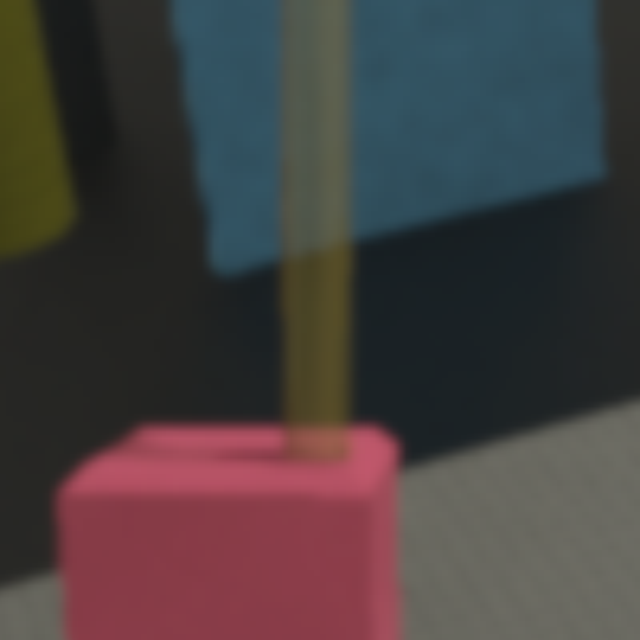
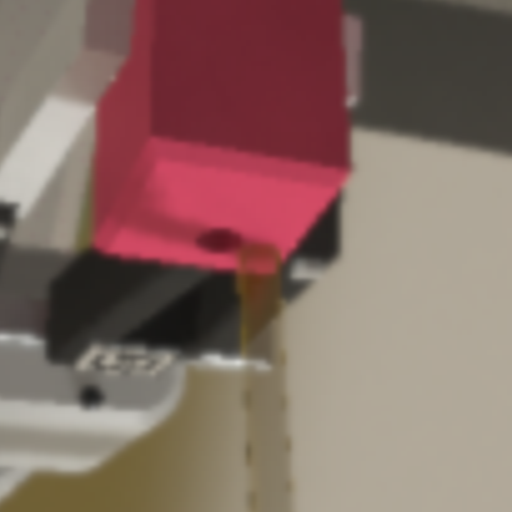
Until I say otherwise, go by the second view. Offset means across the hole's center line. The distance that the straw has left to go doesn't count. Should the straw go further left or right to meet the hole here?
left
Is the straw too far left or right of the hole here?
right
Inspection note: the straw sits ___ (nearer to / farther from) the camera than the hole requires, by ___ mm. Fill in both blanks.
Farther from, 2.7 mm
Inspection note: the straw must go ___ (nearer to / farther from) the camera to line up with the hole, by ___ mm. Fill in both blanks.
Nearer to, 2.7 mm
